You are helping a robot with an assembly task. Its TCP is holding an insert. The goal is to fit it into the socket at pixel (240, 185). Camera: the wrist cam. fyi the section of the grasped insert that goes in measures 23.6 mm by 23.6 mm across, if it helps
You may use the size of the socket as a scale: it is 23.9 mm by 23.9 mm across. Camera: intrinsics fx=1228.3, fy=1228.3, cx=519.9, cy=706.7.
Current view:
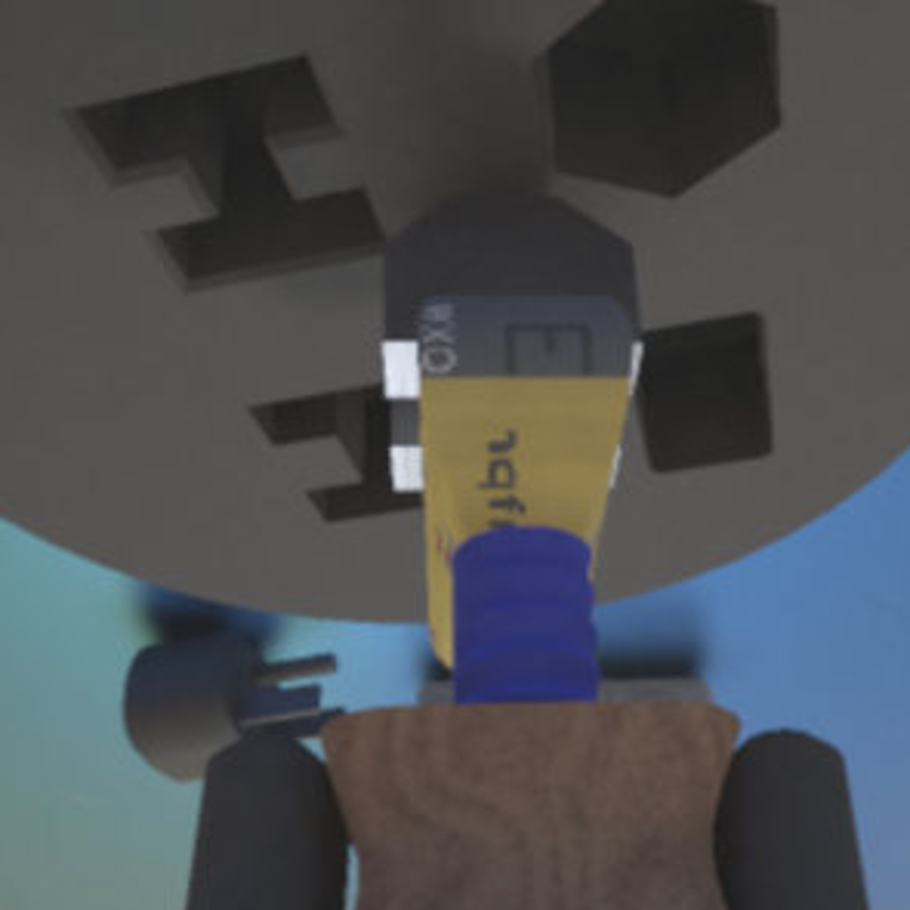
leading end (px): [500, 235]
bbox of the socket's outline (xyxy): [75, 67, 384, 283]
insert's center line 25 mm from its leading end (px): [508, 427]
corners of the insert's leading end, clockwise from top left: [448, 194], [555, 195], [548, 272], [448, 272]
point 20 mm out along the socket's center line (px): [228, 338]
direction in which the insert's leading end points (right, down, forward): [-0.04, -0.92, 0.39]
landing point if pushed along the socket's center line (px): [499, 221]
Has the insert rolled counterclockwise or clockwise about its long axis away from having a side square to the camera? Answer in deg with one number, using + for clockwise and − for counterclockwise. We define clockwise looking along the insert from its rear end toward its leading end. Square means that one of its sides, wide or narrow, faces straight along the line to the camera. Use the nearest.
4
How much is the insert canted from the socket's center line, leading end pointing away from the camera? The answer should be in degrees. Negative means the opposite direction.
-1
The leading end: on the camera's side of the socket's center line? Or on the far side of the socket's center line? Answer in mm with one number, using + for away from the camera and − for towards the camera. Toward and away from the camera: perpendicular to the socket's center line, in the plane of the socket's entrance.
2.4
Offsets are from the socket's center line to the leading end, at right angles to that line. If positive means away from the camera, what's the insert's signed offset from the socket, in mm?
+2.4 mm
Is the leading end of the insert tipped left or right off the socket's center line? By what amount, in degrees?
0 degrees
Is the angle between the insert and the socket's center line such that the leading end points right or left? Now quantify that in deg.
0 degrees
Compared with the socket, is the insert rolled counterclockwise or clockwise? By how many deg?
16 degrees clockwise
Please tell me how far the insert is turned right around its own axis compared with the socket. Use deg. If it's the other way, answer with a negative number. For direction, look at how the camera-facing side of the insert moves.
16
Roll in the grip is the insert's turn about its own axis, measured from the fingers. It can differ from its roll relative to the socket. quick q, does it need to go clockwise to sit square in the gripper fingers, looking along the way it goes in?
no
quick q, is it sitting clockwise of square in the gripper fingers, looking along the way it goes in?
yes
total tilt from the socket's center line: 1 degree
